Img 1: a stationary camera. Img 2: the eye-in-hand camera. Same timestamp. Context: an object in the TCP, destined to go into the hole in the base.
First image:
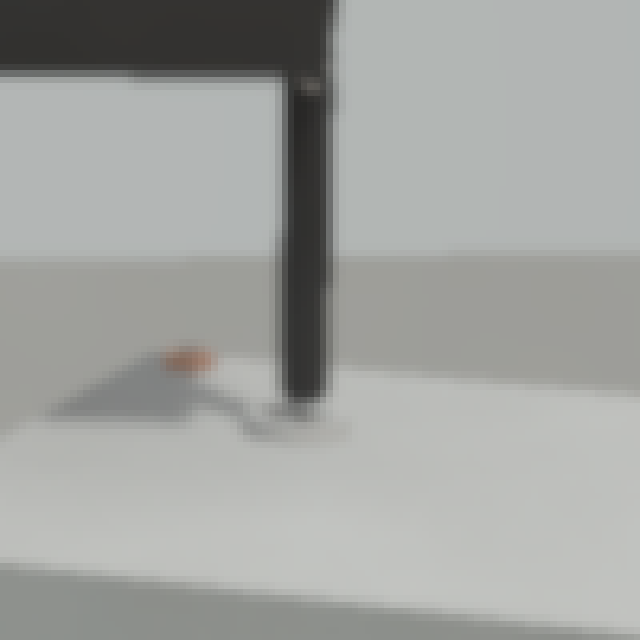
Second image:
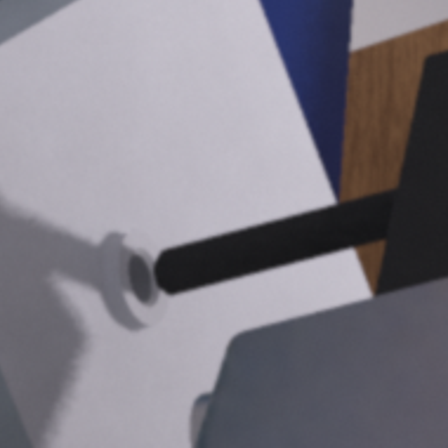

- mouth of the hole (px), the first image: [298, 413]
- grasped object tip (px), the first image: [303, 400]
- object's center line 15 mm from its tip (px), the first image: [306, 236]
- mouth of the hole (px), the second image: [144, 277]
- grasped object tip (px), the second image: [160, 274]
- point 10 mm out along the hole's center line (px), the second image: [237, 247]
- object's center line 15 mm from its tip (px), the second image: [303, 236]
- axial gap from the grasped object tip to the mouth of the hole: 1.4 mm
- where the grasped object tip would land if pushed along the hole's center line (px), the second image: [148, 278]
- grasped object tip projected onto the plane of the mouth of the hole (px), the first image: [302, 415]

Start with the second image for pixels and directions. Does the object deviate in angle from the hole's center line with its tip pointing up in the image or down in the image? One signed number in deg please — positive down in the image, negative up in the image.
-3
